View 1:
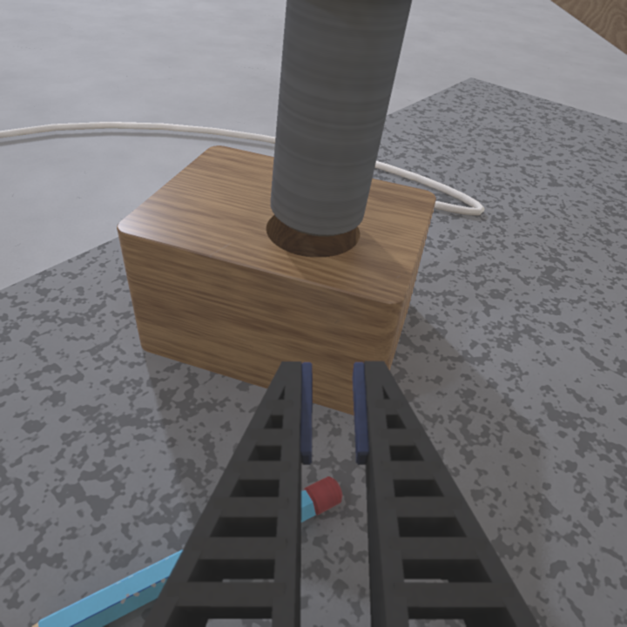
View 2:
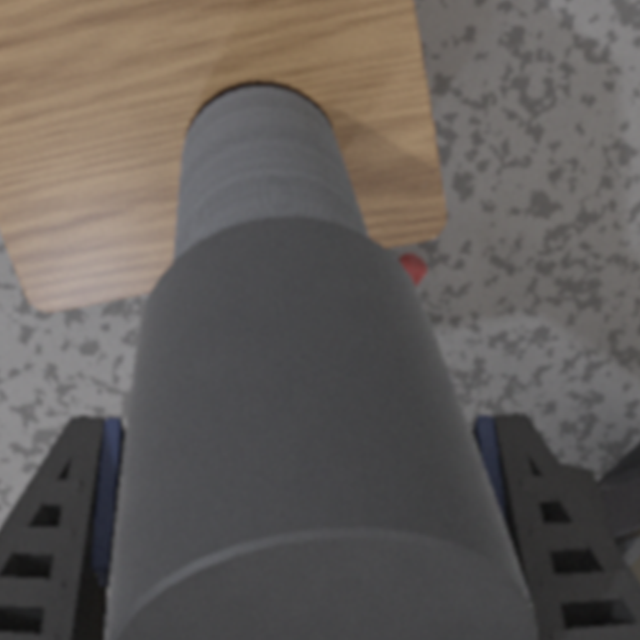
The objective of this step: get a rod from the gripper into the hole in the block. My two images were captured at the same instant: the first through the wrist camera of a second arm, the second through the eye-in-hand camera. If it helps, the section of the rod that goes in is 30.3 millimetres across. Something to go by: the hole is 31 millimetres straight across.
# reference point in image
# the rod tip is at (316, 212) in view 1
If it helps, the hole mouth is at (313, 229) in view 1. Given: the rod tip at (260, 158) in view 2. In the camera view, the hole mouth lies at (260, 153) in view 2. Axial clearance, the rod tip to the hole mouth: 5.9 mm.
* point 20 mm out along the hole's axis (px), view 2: (259, 194)
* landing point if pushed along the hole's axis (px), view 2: (260, 147)
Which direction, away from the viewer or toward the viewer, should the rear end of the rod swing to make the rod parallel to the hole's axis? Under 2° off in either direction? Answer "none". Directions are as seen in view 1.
none
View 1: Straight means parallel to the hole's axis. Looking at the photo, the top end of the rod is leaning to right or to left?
right
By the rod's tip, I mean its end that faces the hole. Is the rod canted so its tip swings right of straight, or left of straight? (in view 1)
Left
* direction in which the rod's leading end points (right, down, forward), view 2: [-0.05, -0.54, 0.84]
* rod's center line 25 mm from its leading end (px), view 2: (266, 212)
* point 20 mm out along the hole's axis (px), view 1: (317, 173)
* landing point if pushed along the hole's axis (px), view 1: (315, 228)
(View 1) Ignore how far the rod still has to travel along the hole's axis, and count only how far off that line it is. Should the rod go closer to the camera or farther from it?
Closer
